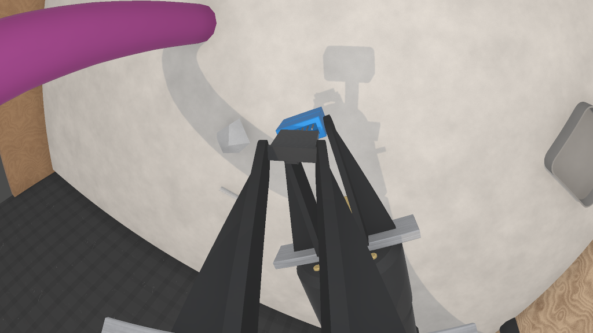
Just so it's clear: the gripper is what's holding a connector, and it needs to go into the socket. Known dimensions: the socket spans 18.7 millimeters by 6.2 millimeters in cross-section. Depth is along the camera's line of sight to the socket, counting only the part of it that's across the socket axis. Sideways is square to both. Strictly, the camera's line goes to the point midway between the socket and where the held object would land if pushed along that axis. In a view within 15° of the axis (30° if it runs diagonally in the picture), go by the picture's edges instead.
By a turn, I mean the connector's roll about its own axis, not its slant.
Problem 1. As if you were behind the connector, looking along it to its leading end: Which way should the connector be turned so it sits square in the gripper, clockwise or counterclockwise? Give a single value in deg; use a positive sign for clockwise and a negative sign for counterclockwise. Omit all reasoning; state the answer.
0
